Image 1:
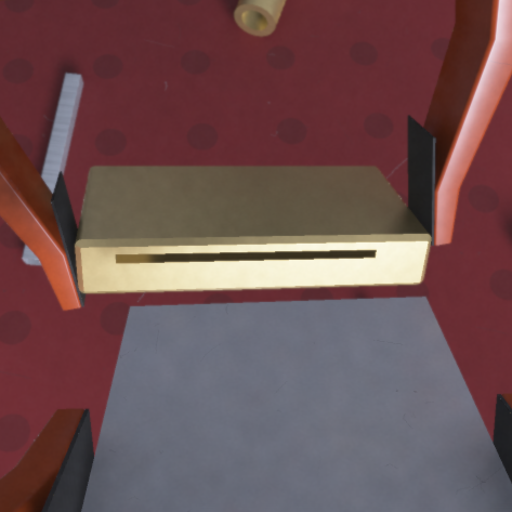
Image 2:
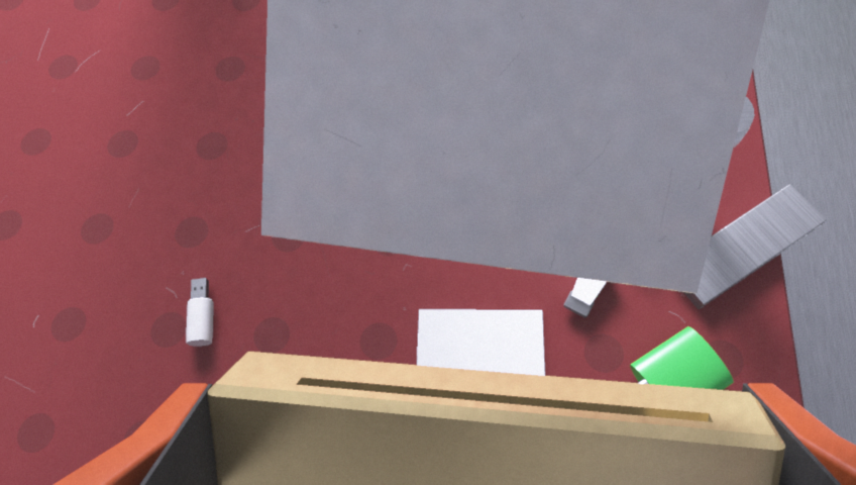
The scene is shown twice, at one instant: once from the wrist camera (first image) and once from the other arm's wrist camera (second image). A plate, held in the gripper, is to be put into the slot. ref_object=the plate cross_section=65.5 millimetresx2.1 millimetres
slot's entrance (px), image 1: [249, 256]
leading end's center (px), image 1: [278, 305]
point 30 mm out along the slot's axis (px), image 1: [267, 325]
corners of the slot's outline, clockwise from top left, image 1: [116, 254], [375, 249], [374, 258], [116, 263]
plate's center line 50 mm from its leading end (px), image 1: [297, 479]
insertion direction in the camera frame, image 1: [-0.14, -0.48, 0.86]
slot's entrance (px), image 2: [493, 398]
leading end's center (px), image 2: [473, 262]
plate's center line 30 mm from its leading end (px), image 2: [501, 56]
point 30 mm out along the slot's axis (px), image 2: [498, 216]
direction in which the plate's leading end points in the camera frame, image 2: [-0.10, 0.95, 0.30]
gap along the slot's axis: 22.9 mm
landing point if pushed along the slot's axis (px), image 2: [471, 397]
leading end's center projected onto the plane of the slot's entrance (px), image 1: [263, 254]

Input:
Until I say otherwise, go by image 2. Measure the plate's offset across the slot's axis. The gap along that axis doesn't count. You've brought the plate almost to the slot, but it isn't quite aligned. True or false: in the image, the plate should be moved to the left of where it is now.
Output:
False

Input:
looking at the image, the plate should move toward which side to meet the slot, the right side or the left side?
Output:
the right side

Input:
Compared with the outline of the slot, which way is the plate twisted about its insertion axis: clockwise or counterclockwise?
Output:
It's twisted counterclockwise.

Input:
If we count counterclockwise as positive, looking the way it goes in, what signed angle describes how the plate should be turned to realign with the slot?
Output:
-4°

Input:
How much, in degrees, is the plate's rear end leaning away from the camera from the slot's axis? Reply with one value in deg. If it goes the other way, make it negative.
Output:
-1
